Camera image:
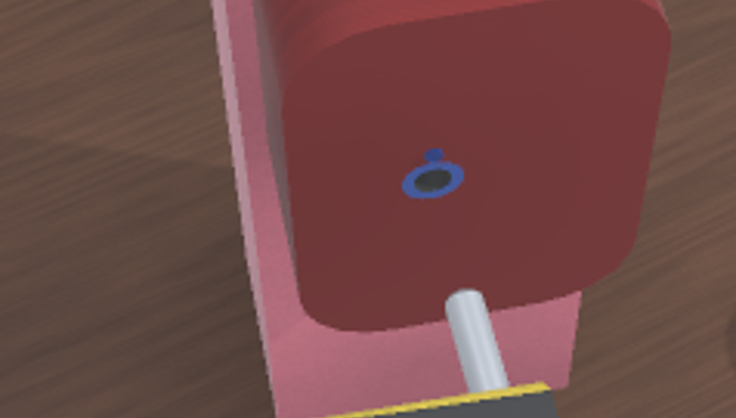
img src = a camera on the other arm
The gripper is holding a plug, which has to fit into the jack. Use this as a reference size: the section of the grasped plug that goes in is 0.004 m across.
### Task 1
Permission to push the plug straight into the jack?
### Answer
No. Tilt the plug's back end 4 degrees toward the viewer, pivoting on its leading end. Then slide it straight in.
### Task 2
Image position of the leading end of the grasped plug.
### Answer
[461, 295]
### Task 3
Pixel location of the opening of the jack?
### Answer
[432, 180]
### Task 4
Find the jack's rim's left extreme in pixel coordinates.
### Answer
[413, 185]
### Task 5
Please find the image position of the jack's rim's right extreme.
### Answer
[452, 175]
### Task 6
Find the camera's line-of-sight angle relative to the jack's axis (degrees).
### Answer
57
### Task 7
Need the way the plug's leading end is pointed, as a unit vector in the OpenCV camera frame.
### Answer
[-0.26, -0.84, 0.47]
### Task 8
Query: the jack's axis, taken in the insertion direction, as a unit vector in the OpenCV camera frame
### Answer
[-0.22, -0.82, 0.53]
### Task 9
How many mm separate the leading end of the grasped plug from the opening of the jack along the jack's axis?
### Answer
14.4 mm
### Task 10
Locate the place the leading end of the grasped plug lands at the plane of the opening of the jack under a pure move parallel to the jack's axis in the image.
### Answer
[432, 180]
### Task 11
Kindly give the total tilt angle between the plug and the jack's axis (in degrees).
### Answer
4
